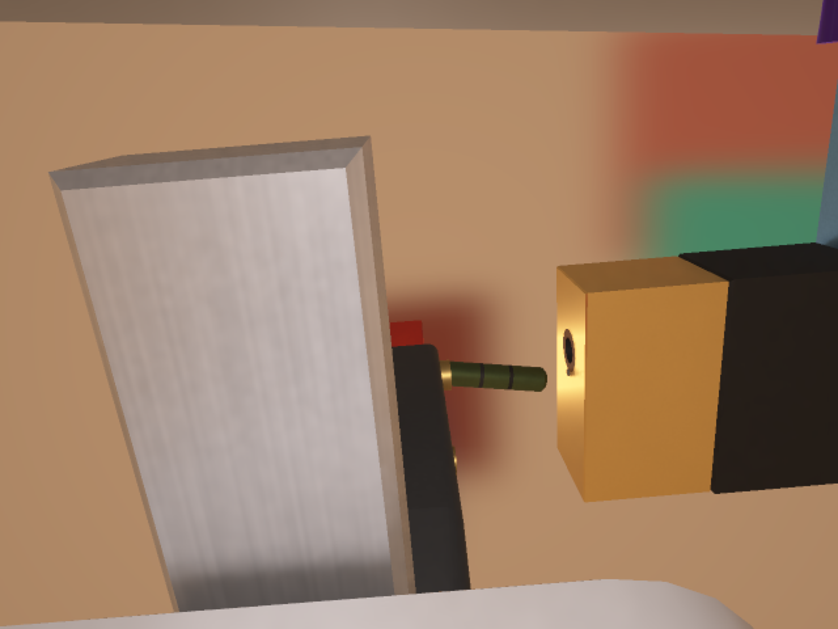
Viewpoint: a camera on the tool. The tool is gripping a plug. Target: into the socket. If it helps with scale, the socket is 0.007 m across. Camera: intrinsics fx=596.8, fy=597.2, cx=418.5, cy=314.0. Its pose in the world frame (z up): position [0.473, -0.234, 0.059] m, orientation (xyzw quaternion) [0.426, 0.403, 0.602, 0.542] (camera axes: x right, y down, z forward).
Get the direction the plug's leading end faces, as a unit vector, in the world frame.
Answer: [0.00, 0.99, 0.17]

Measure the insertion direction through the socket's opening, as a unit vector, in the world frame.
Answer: [-0.01, 1.00, 0.00]

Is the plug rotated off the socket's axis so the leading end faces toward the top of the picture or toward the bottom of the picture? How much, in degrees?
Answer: down, 8°

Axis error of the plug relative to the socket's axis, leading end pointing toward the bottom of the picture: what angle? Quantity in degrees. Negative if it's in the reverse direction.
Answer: 8

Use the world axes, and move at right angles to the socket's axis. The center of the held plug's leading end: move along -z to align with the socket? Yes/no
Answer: yes

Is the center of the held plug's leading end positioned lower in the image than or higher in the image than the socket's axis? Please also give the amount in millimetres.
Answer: lower, 7.1 mm

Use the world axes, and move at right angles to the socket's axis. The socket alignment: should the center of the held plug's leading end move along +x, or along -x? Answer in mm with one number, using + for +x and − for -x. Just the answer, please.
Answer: 4.0

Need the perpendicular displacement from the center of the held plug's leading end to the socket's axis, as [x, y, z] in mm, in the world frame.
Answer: [4.0, 0.1, -5.9]

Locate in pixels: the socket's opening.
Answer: (569, 350)

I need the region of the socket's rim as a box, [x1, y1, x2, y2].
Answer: [565, 337, 572, 363]

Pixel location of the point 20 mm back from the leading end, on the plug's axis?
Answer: (468, 374)

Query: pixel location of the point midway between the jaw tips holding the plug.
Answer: (401, 364)

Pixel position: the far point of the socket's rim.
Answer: (565, 350)

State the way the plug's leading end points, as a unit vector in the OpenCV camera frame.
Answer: [0.99, 0.07, 0.08]

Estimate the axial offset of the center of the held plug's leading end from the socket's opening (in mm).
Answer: 7.4 mm

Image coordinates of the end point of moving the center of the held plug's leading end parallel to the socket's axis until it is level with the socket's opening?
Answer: (573, 377)

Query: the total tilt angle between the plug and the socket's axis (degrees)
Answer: 10°
